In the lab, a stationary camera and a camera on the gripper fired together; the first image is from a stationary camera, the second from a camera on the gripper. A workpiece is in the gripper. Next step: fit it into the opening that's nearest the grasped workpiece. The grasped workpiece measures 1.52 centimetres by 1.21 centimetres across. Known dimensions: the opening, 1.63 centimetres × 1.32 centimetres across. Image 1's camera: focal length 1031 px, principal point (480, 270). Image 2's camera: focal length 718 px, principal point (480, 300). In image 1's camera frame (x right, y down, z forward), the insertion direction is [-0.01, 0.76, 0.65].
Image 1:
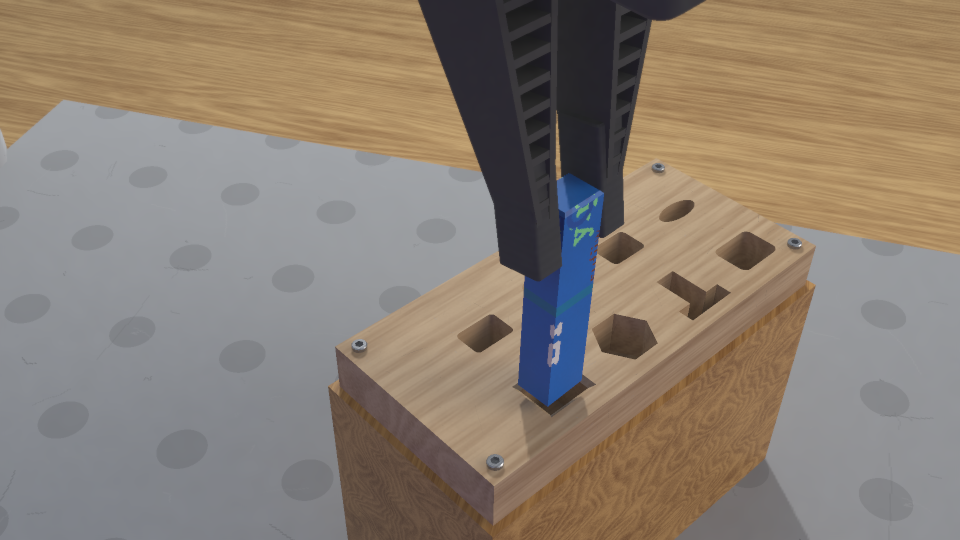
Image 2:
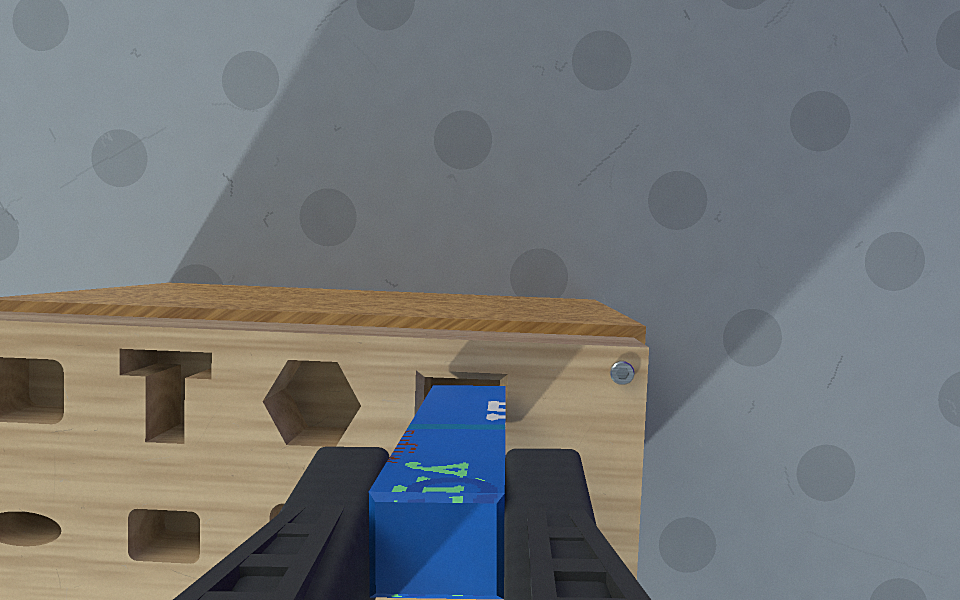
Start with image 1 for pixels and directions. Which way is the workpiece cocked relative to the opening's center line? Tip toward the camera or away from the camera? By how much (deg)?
Away, 0.6 degrees
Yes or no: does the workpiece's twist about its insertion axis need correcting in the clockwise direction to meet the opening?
Yes
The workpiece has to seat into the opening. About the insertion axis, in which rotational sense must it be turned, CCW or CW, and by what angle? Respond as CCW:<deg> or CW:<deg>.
CW:2.2
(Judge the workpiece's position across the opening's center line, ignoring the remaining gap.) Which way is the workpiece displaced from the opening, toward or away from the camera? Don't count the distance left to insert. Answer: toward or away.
toward
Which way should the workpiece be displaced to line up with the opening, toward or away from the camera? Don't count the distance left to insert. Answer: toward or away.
away
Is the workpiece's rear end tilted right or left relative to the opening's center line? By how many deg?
Right, 0.7 degrees
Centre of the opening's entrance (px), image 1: (554, 385)
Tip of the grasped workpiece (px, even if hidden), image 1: (549, 384)
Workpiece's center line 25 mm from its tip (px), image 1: (555, 325)
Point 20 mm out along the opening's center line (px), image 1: (557, 338)
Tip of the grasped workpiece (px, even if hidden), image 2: (469, 413)
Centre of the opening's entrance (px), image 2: (460, 410)
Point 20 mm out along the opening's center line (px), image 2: (453, 433)
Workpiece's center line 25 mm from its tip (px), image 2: (462, 442)
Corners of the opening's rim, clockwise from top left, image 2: (423, 378), (499, 381), (497, 442), (421, 439)
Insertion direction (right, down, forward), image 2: [0.04, -0.06, 1.00]
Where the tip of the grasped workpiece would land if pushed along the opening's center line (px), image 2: (469, 411)
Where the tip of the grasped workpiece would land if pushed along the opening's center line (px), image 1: (549, 388)
